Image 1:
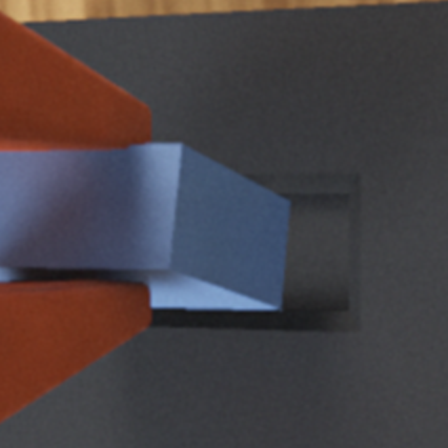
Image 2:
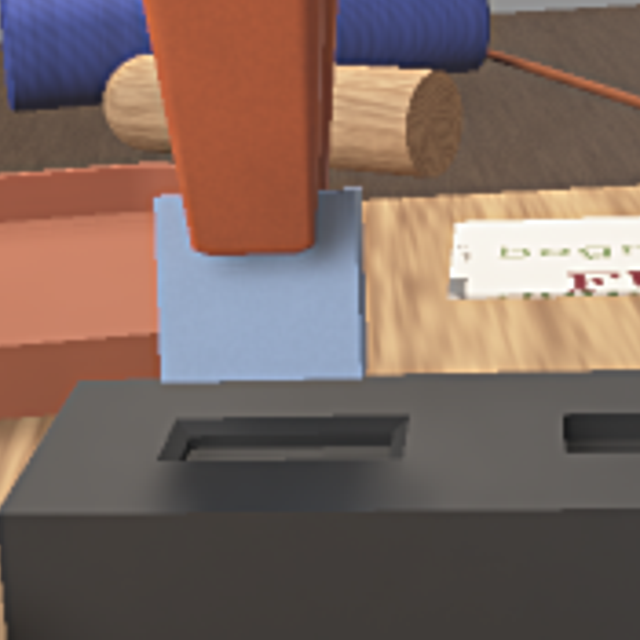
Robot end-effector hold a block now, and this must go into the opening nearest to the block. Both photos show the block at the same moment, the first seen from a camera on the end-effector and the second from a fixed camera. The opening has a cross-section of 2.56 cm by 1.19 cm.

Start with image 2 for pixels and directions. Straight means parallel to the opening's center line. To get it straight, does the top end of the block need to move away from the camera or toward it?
Toward
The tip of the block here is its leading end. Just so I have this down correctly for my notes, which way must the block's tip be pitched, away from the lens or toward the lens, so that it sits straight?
Away
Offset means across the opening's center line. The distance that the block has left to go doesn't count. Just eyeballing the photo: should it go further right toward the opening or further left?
It should go further right.
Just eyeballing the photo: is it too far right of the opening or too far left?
It's too far left.
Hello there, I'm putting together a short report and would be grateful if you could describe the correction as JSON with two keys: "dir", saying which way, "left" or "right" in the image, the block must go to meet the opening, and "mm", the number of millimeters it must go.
{"dir": "right", "mm": 1.9}
